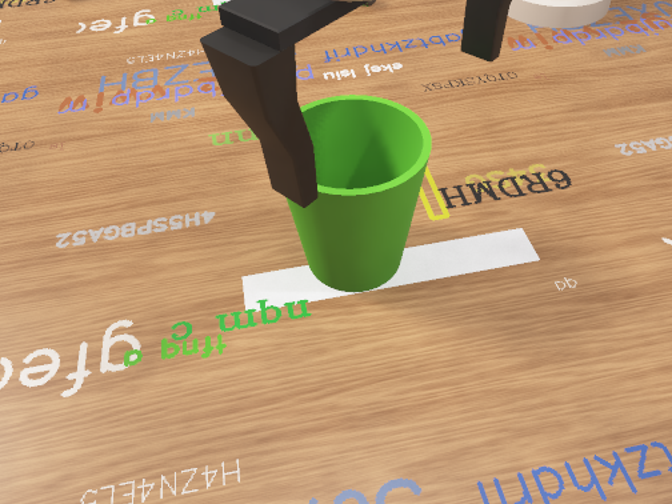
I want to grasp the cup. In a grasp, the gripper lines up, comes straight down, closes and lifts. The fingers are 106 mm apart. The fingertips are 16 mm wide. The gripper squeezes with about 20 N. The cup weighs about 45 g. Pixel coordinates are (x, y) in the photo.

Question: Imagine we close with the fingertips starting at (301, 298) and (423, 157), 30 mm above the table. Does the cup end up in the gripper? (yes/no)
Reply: yes
